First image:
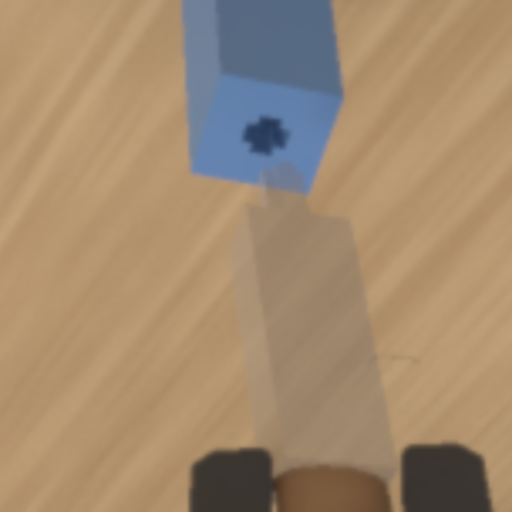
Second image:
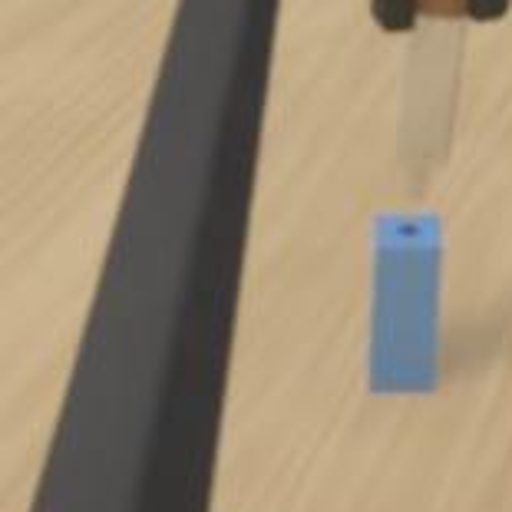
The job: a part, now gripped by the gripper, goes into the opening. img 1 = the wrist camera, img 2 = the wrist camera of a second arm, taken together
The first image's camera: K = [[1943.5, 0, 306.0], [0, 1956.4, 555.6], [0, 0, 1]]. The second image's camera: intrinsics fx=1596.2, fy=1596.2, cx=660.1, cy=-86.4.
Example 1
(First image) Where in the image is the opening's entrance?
(266, 136)
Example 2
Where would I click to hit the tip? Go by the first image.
(279, 177)
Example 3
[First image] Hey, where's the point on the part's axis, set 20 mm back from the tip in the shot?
(306, 340)
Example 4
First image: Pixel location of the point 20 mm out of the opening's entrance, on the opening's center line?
(279, 283)
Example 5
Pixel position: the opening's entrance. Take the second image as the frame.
(408, 230)
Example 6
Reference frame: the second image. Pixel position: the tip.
(414, 195)
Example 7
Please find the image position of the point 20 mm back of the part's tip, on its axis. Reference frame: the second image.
(427, 95)
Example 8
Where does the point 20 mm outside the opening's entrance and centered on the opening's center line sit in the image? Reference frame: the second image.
(413, 129)
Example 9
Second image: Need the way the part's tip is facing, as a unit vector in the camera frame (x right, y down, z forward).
[-0.17, 0.93, 0.32]
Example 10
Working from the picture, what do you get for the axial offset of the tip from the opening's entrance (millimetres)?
6.6
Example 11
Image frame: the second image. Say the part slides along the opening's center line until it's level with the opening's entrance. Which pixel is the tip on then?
(412, 228)
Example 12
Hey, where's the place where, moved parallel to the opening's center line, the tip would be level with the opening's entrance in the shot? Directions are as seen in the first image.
(275, 131)
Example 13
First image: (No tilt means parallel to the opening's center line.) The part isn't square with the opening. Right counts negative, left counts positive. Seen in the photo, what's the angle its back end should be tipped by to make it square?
3°
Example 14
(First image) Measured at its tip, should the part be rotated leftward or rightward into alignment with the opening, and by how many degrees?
Rightward, 3°
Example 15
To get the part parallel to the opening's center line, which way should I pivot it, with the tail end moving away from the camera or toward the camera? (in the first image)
Toward
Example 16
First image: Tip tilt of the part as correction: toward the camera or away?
As correction, the tip should be tilted 3° away from the camera.
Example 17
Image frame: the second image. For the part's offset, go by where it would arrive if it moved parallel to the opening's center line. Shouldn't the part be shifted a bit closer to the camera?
Yes
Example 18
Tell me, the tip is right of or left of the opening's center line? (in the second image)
Right
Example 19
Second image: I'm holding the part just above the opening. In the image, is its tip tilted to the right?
No
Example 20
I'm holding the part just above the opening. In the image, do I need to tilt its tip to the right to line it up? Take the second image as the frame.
Yes
